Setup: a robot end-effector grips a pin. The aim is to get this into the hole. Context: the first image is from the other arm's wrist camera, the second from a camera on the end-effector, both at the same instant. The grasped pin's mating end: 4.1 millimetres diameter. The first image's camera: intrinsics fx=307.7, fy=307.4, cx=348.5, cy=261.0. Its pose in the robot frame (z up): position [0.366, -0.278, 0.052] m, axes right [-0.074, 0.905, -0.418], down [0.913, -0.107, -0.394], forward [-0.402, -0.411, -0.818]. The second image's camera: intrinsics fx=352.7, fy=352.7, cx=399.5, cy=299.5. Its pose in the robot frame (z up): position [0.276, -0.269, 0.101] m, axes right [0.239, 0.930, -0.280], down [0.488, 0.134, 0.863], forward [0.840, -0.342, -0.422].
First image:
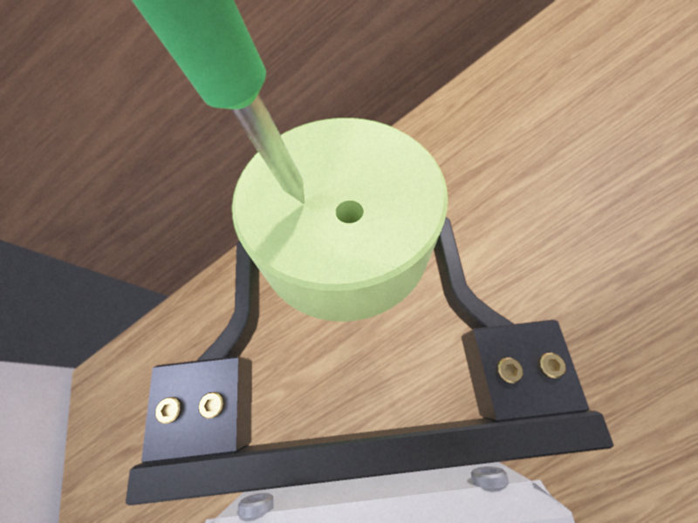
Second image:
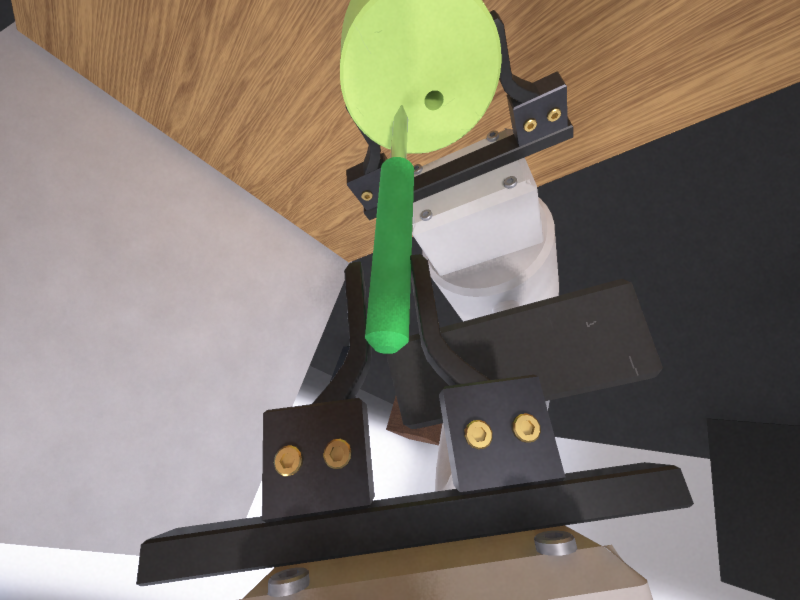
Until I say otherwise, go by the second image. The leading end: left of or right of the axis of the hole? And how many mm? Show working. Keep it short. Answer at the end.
Leading end at (401, 105), hole at (434, 100)
Gap along the axis ≈ 0.5 mm
Pushed straight in, it lands at (401, 104)
Its miss has a component of 32.7 px left
Scale that way ≈ 3.61 px/mm
Offset = 32.7 / 3.61 = 9.1 mm
=> Left, 9.1 mm
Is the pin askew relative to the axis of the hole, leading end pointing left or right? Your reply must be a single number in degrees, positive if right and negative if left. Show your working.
Leading end at (401, 105)
50 mm back along its center line: (392, 251)
If it were straight, that would be at (420, 233)
The difference has a component of 33.0 px left
At about 4.79 px/mm, that's 33.0 / 4.79 = 6.9 mm
Its rear end leans asin(6.9 / 50) = 8° that way, so its leading end points right
=> 8
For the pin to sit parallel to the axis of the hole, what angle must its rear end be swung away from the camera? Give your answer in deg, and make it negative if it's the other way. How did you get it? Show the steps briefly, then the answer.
Leading end at (401, 105)
50 mm back along its center line: (392, 251)
If it were straight, that would be at (420, 233)
The difference has a component of 13.5 px away from the camera
At about 3.38 px/mm, that's 13.5 / 3.38 = 4.0 mm
Its rear end leans asin(4.0 / 50) = 5° that way, so its leading end points toward the camera
=> -5
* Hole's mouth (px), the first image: (349, 211)
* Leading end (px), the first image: (303, 202)
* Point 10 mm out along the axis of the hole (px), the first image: (346, 174)
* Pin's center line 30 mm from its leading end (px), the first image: (211, 45)
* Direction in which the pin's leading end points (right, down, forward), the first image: [0.19, 0.38, 0.90]
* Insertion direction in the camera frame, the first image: [0.05, 0.45, 0.89]
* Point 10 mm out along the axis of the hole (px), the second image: (438, 119)
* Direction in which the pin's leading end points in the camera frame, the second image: [0.04, -0.88, 0.47]
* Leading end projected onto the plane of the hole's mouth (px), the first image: (303, 204)
